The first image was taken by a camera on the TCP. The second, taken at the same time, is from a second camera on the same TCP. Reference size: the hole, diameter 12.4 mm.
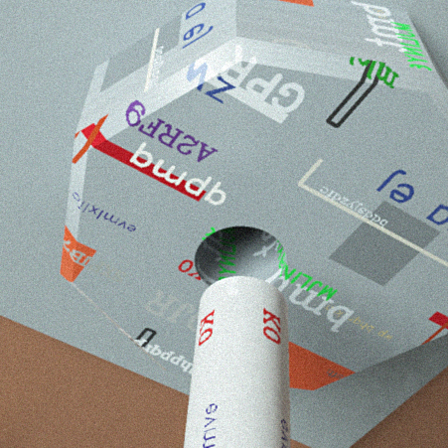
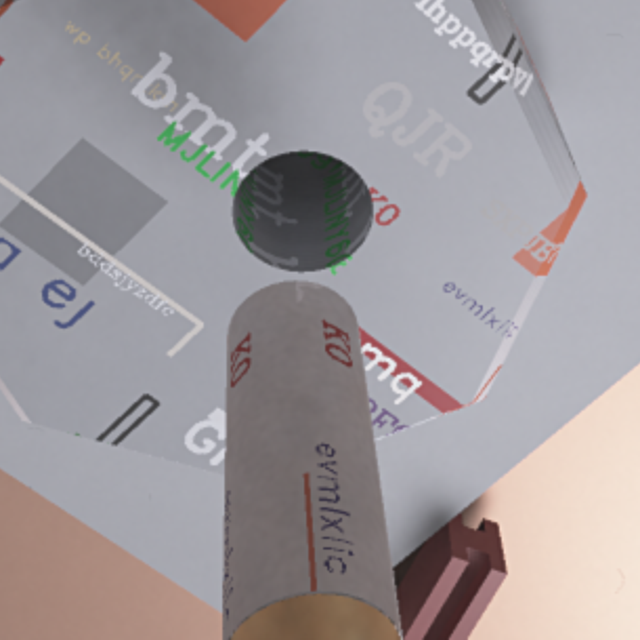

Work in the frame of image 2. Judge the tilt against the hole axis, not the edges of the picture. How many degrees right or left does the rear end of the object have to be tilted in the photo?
3° left.
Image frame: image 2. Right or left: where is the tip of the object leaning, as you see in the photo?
left
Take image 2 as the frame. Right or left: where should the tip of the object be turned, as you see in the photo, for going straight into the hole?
right
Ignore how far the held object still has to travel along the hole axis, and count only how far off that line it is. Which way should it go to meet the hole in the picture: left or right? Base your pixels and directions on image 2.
Right
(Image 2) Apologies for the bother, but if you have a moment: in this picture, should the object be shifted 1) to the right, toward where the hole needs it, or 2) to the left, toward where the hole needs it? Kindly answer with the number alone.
1
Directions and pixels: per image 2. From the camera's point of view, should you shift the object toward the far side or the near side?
The near side
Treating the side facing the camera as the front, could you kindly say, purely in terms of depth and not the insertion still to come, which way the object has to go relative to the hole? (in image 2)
Toward the front
